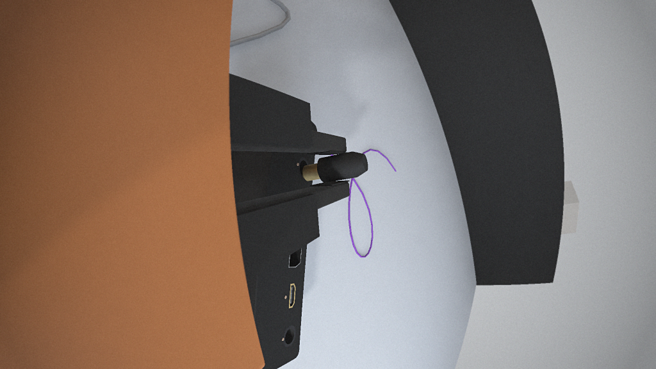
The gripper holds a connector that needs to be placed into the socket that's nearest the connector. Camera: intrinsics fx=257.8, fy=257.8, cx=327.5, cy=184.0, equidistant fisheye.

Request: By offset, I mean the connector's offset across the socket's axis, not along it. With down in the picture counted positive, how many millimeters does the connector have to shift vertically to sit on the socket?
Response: -4 mm
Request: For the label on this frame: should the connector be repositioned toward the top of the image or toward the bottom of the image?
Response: Top
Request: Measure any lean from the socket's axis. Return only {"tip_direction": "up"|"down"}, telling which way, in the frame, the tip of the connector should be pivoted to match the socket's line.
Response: {"tip_direction": "up"}
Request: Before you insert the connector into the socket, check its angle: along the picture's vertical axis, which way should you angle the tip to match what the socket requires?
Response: Up
